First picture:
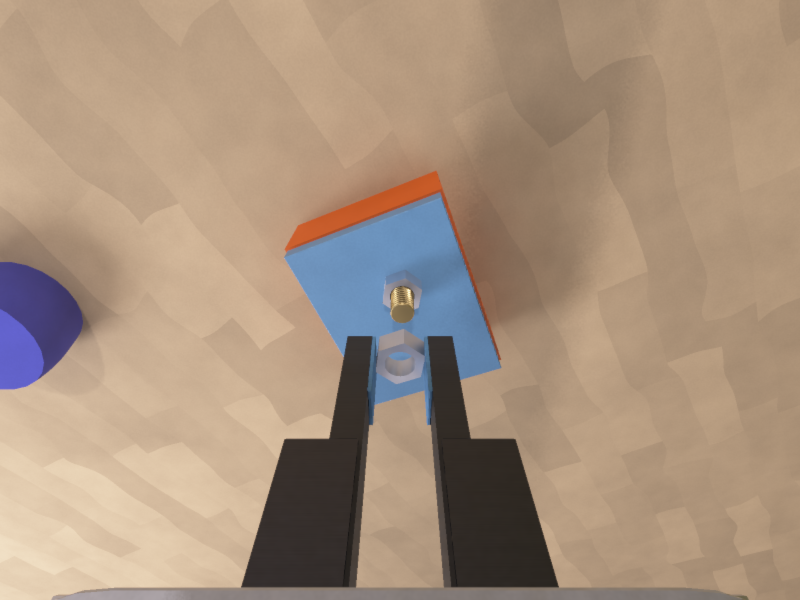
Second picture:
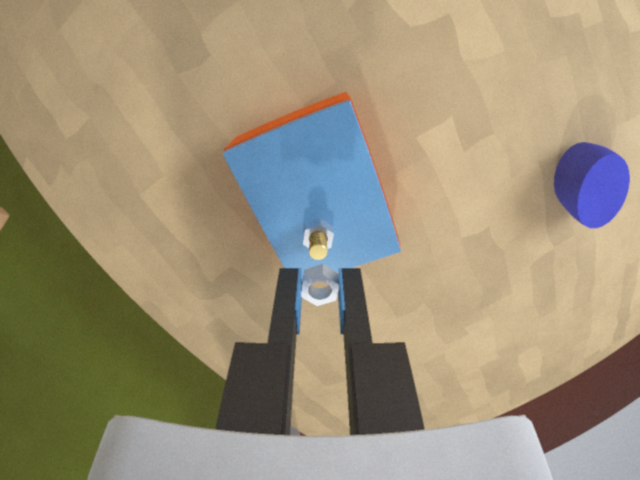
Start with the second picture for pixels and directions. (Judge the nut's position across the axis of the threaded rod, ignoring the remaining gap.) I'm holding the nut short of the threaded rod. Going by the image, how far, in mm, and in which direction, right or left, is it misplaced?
0.9 mm, right

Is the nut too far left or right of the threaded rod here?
right
